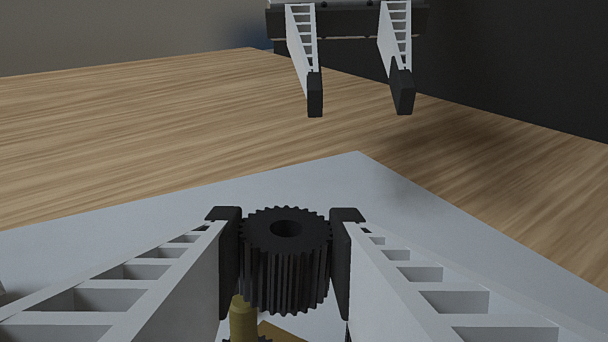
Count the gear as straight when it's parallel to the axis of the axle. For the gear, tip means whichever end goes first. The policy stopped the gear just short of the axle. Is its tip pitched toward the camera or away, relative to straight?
Its tip is pitched toward the camera.
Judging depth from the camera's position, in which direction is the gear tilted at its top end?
Away from the camera's position
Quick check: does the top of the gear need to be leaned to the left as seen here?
Yes.
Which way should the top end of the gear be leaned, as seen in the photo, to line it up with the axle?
Left
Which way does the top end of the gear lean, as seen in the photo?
Right
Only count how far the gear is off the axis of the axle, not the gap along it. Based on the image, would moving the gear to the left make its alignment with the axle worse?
No
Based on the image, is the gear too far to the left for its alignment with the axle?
No
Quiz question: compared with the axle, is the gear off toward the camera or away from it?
Toward it
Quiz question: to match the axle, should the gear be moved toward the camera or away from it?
Away from it
